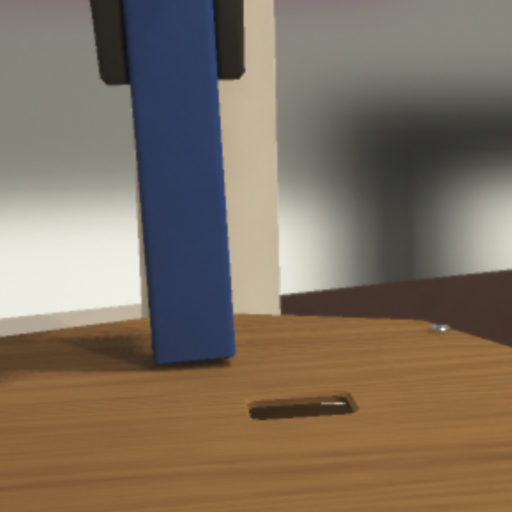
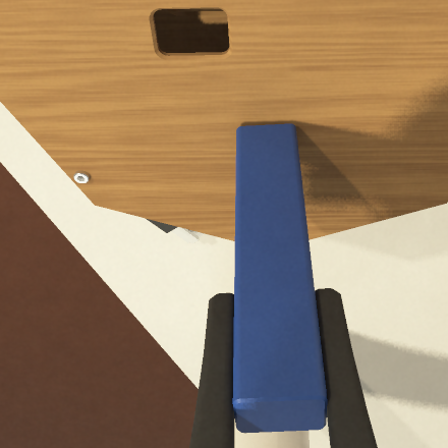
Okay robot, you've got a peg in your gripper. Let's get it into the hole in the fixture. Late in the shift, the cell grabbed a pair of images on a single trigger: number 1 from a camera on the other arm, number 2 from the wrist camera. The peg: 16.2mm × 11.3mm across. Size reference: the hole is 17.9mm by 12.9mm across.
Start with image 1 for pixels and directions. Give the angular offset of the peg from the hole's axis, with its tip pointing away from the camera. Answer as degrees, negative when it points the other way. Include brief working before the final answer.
If it were straight, the peg would be seen about 76° from end-on
It's seen about 72° from end-on
Its back end leans 76 - 72 = 4° towards the camera, so its tip points away from the camera
So: 4
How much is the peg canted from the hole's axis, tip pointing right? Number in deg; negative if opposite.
2
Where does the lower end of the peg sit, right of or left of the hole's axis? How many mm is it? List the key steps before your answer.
Tip at (194, 353), hole at (300, 404)
Gap along the axis ≈ 1.9 mm
Pushed straight in, it lands at (194, 362)
Its miss has a component of 104.1 px left
Scale that way ≈ 5.34 px/mm
Offset = 104.1 / 5.34 = 19.5 mm
So: 19.5 mm left
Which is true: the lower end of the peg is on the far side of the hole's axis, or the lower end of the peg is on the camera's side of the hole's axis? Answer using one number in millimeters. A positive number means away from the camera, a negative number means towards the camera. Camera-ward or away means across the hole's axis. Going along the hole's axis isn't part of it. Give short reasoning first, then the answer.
Image 1: tip at (194, 353), hole at (300, 404)
Image 2: tip at (266, 140), hole at (191, 34)
Let g be the gap along the axis, d the offset away from image 1's camera, and s the offset to the right in image 1
s ≈ -19.5 mm
In image 1 it looks 10.8 mm out along the axis: 0.96 g + 0.29 d + 0.02 s = 10.8
In image 2 it looks 24.0 mm out along the axis: 0.53 g + 0.83 d + 0.17 s = 24.0
Solving: g = 2.1 mm, d = 31.6 mm
So: 31.6
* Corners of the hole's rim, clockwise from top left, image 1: (246, 397), (344, 390), (356, 412), (251, 419)
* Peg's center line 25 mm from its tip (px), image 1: (185, 232)
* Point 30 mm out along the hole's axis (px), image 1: (297, 234)
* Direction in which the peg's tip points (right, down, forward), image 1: [0.03, 0.98, 0.21]
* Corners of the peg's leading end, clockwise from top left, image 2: (237, 126), (294, 123), (294, 153), (240, 156)
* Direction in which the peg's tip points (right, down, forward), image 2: [-0.02, -0.63, 0.78]
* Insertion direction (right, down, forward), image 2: [0.02, -0.68, 0.73]
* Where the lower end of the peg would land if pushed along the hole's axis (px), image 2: (266, 136)
